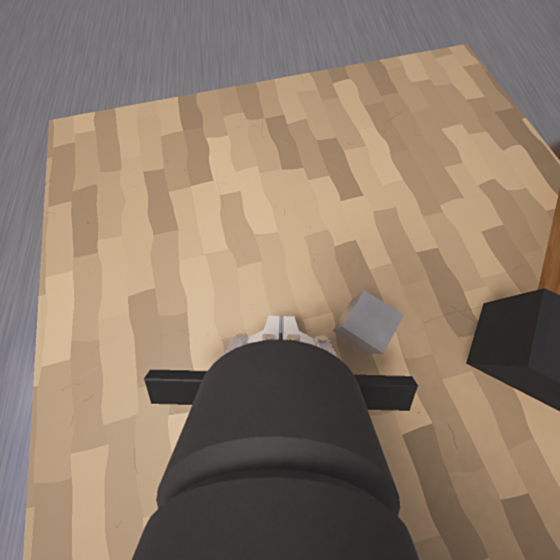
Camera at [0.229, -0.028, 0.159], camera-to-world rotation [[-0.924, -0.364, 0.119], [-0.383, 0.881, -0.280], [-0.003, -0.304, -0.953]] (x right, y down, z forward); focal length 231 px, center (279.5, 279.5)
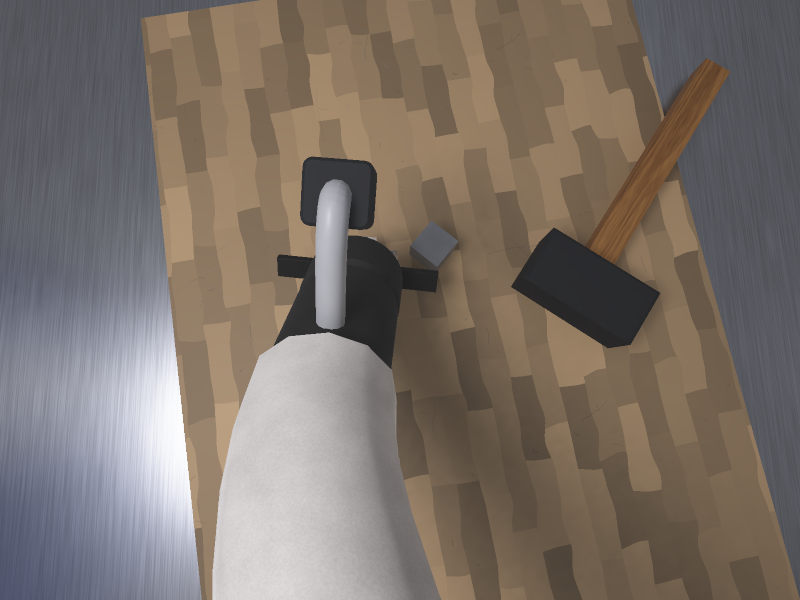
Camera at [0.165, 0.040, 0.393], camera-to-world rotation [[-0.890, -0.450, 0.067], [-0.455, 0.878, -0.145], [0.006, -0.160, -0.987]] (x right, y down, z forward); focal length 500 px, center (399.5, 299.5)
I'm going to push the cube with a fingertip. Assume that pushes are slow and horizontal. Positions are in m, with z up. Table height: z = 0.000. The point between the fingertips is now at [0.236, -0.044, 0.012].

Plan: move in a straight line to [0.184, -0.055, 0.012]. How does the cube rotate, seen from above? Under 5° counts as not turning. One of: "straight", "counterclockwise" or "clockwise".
counterclockwise

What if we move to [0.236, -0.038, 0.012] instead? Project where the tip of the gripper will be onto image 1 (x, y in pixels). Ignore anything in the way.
[277, 332]

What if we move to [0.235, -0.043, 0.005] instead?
[280, 327]
